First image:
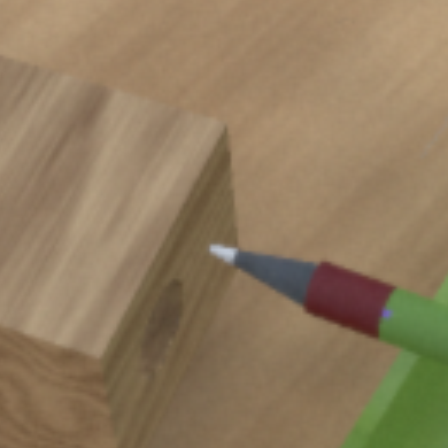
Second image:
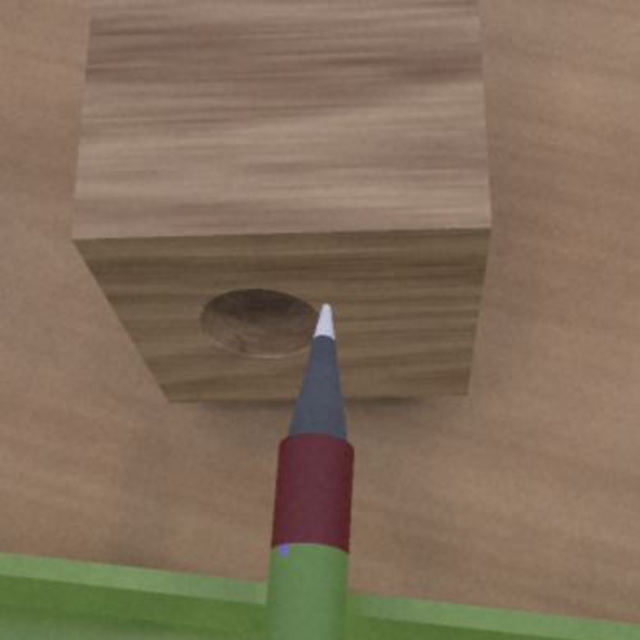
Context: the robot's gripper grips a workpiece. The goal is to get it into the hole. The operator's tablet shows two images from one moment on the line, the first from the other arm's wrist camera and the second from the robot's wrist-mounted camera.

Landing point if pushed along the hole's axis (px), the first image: [181, 239]
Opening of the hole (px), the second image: [261, 326]
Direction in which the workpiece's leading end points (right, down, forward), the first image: [-0.91, -0.27, 0.31]
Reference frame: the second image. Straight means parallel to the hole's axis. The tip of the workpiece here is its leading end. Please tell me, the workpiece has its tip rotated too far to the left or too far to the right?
Too far to the right.
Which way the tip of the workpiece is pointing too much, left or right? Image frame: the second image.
It points too much to the right.
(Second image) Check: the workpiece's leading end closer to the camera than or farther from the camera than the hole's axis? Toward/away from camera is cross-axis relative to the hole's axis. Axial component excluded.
Closer
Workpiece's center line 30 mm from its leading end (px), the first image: [422, 326]
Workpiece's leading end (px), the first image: [210, 248]
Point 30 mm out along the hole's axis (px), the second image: [256, 589]
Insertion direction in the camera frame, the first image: [-0.93, -0.24, 0.27]
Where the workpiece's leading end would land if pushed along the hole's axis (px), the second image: [326, 270]
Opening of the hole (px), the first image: [161, 329]
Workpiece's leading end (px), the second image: [326, 306]
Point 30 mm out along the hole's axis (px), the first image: [375, 399]
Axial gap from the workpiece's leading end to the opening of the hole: 4.1 mm
